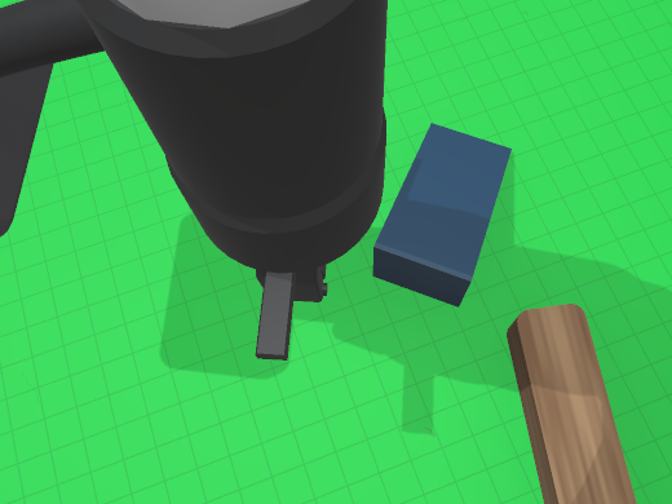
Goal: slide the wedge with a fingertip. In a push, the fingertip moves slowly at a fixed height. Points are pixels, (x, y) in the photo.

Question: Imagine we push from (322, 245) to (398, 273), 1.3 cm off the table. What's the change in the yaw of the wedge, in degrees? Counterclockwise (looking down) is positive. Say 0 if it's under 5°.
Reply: 21
